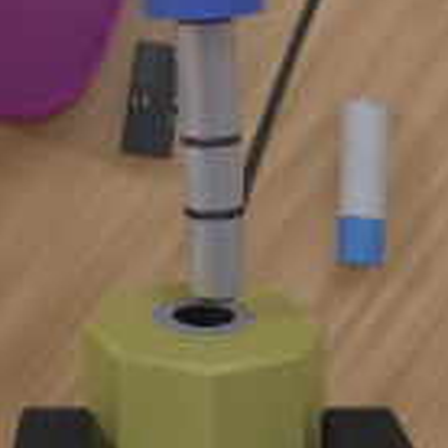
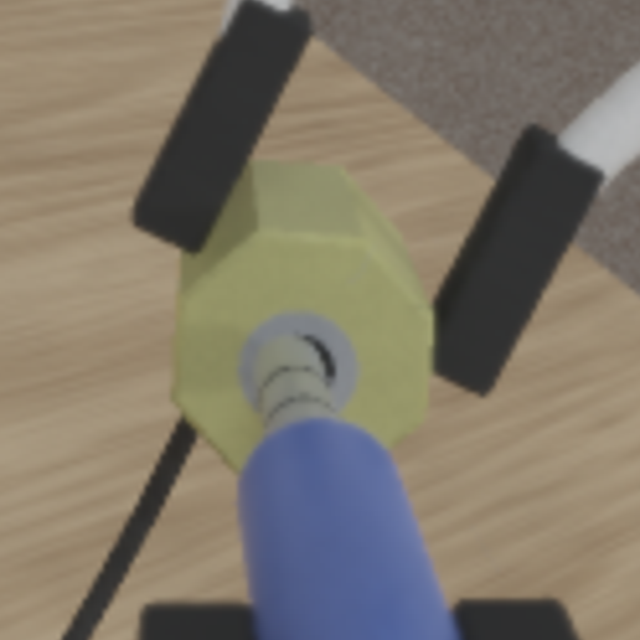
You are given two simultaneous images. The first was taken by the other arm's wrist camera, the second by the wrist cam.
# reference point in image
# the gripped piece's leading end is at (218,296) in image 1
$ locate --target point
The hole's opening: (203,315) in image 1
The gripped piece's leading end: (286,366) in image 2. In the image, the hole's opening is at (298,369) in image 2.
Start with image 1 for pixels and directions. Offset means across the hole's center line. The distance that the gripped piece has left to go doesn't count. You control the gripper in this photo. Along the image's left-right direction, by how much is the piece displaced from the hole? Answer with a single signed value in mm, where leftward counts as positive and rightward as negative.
-1.5 mm
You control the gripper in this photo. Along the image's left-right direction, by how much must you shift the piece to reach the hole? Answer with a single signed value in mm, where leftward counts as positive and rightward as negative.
+1.5 mm
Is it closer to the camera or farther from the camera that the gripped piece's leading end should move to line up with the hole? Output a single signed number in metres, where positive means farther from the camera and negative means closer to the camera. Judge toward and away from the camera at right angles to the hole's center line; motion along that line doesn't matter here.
0.0003
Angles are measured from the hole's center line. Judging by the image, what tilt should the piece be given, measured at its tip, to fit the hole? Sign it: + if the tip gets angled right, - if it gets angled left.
-3°
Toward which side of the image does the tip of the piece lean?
Right
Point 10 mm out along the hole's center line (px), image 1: (203,222)
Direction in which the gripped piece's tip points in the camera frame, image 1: [0.05, 1.00, 0.06]
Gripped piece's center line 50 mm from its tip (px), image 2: (350,623)
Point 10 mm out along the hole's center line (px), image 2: (303,406)
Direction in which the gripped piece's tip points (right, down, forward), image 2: [-0.03, -0.09, 1.00]
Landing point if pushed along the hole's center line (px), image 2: (285,358)
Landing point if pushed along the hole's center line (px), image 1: (218,317)
